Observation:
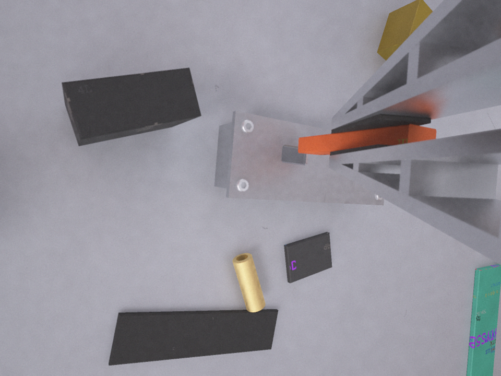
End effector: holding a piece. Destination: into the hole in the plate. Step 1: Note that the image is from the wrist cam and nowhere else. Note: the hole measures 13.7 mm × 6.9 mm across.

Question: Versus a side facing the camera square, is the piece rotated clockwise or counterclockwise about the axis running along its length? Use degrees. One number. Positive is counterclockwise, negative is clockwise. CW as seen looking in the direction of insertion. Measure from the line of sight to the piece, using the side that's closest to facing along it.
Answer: -8

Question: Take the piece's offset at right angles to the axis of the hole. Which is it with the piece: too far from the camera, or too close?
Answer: Too far from the camera, 1.0 mm.

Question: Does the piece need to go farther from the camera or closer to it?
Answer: Closer to the camera, by 1.0 mm.

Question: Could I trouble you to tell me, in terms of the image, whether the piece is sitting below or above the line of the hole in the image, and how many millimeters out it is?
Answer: Above, 3.4 mm

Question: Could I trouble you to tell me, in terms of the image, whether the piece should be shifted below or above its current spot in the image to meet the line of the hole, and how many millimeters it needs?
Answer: Below, 3.4 mm

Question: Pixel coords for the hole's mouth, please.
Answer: (295, 155)

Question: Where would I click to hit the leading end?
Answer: (310, 146)

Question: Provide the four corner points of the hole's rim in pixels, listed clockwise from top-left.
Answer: (283, 145), (307, 149), (306, 164), (282, 161)

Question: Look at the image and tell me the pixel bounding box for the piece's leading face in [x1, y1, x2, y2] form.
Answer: [297, 137, 323, 155]

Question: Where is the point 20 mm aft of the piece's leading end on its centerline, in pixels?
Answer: (346, 143)

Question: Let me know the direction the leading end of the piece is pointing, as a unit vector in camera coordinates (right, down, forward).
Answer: [-0.49, -0.06, 0.87]

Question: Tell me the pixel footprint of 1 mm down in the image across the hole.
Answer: 2.2

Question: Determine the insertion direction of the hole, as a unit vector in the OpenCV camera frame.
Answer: [-0.49, -0.06, 0.87]

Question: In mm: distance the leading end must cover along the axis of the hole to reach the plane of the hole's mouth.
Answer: 9.6 mm

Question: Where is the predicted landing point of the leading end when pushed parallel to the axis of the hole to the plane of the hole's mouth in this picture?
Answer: (296, 147)
